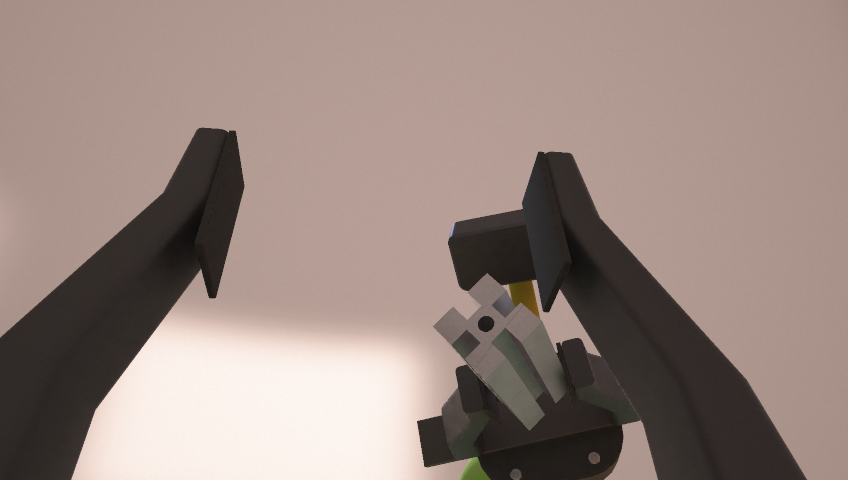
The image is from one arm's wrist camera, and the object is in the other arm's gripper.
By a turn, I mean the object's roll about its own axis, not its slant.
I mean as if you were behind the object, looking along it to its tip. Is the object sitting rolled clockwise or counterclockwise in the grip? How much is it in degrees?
32° clockwise
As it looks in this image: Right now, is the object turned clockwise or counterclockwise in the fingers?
Counterclockwise
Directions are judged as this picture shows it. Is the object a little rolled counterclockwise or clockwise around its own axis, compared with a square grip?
Counterclockwise
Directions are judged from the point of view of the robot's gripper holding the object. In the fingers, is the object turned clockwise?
Yes
